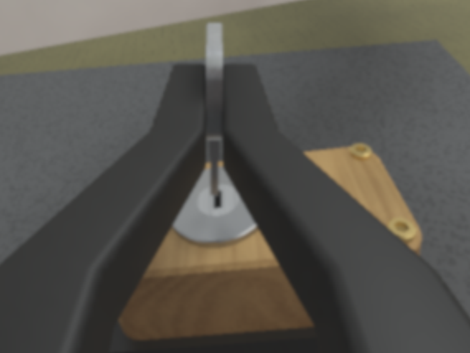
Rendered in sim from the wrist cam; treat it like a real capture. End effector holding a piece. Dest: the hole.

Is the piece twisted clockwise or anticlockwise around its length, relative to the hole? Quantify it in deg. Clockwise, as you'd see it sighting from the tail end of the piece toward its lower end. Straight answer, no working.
0 deg
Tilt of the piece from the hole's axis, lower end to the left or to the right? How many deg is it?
Left, 8 deg
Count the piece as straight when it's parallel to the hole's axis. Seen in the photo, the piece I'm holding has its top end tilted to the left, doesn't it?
No
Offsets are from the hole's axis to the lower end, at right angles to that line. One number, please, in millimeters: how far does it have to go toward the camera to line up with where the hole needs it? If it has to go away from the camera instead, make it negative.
-4.9 mm
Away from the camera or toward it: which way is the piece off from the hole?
toward
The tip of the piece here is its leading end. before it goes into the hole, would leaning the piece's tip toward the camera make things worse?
no
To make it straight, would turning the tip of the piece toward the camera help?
Yes
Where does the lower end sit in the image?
(214, 192)
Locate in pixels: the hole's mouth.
(217, 199)
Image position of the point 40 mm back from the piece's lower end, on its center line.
(214, 68)
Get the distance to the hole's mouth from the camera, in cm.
12.3 cm
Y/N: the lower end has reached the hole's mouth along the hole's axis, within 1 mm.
No
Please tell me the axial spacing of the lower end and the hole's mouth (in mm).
7.4 mm
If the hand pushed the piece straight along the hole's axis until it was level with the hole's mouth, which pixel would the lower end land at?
(218, 211)
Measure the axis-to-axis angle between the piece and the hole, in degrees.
9 deg
